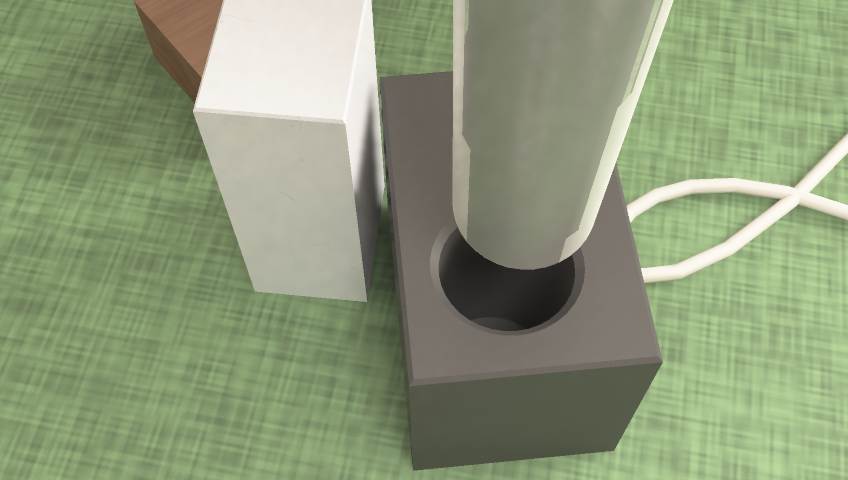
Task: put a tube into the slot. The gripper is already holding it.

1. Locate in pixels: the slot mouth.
(507, 264)
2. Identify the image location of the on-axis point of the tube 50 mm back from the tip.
(548, 65)
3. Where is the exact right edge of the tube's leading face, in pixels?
(588, 213)
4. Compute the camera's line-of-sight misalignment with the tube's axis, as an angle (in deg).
24°
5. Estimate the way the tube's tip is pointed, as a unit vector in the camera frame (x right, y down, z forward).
[0.02, 0.36, 0.93]
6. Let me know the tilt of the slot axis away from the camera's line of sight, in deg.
28°
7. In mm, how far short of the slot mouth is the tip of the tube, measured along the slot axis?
23.1 mm
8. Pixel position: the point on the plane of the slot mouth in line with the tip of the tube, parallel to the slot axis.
(514, 260)
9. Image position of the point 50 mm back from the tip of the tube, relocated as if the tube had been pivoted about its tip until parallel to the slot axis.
(553, 26)
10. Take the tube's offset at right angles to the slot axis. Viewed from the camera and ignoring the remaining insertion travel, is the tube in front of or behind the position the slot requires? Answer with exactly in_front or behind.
behind
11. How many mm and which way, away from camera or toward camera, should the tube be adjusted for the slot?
1.2 mm toward the camera.
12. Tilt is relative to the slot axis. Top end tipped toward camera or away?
toward
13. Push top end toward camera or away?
away
